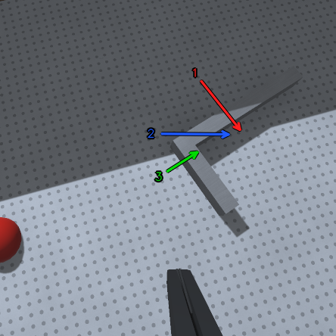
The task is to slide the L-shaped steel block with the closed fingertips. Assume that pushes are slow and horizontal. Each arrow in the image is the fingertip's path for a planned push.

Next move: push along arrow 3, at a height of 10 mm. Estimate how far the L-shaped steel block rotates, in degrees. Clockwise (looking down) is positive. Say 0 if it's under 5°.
0
